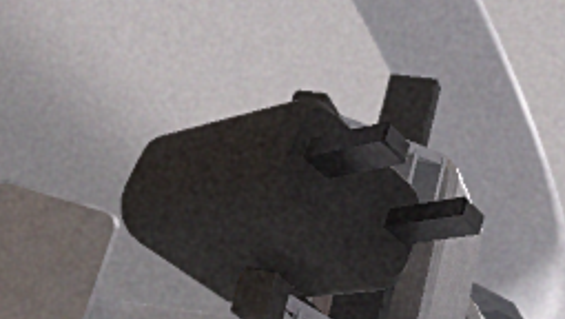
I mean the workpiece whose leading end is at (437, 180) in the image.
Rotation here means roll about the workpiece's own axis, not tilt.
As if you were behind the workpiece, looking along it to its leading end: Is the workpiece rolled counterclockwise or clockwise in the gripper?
counterclockwise
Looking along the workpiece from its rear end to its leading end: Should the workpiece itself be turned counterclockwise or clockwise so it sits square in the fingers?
clockwise
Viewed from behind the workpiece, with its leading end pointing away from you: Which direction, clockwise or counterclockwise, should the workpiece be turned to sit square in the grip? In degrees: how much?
clockwise, 10°
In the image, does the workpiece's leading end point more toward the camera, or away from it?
toward
